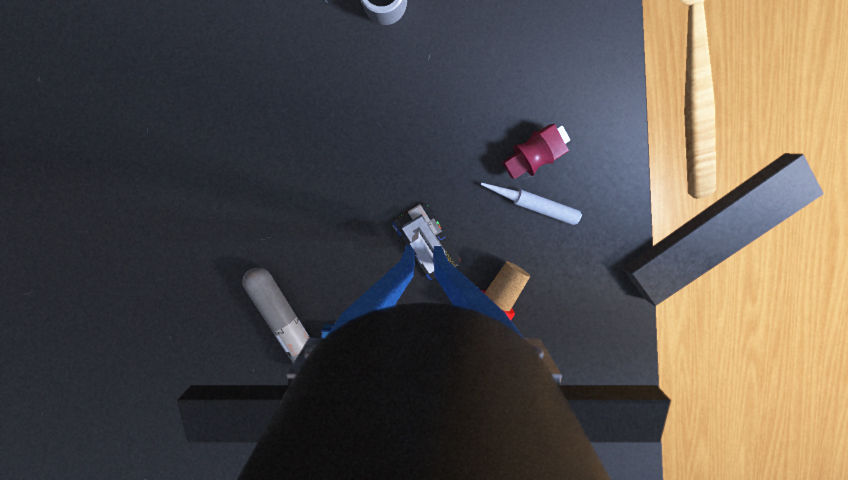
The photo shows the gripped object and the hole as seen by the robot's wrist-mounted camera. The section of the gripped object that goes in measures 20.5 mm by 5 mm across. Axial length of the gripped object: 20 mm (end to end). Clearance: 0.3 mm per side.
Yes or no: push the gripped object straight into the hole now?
Yes. It's lined up and straight, so guide it straight in.

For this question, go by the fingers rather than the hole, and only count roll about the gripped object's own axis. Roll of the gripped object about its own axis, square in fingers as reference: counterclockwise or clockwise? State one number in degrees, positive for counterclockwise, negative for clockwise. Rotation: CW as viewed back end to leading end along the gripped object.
32
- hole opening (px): [424, 241]
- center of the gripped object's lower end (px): [423, 246]
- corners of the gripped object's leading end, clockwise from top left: [412, 235], [418, 231], [435, 257], [428, 261]
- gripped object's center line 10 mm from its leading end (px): [423, 251]
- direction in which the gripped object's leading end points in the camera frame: [0.00, -0.28, 0.96]
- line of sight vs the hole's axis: 16 degrees
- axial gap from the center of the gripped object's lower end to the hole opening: 12 mm
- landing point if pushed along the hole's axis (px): [423, 241]
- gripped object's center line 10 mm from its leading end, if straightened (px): [423, 251]
